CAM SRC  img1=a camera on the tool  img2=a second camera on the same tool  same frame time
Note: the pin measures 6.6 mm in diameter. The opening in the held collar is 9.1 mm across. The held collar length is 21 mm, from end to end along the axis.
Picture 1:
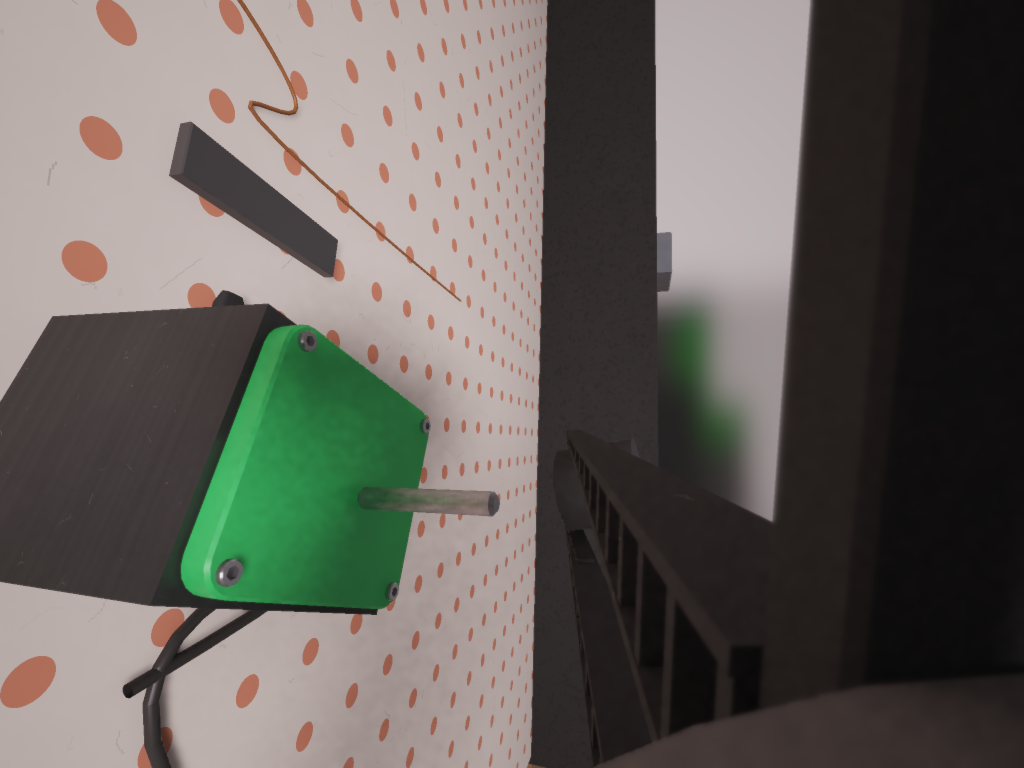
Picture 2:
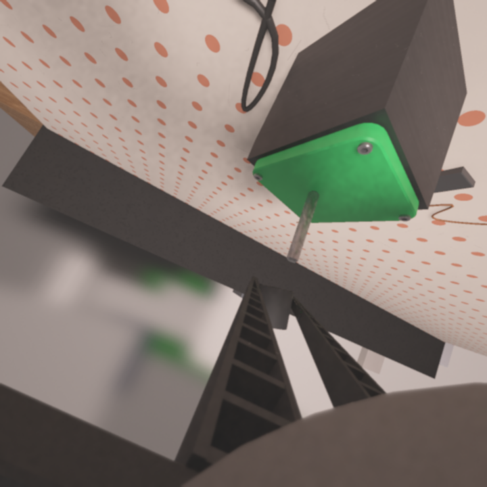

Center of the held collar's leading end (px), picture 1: (564, 489)
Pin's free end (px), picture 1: (496, 504)
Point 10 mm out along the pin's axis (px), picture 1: (532, 505)
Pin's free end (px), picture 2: (291, 261)
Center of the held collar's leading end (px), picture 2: (274, 287)
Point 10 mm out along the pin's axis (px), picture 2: (285, 278)
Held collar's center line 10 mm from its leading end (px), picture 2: (271, 304)
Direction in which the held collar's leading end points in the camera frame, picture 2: [0.22, -0.96, 0.17]
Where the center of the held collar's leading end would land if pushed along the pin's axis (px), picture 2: (282, 263)
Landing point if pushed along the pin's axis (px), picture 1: (514, 487)
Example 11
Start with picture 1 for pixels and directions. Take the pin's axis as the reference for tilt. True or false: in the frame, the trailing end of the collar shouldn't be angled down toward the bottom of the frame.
False
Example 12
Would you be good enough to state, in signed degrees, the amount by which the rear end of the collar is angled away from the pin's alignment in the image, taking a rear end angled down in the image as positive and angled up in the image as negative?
-9°
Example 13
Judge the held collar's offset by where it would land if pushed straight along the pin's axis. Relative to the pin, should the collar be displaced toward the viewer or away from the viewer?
Toward the viewer
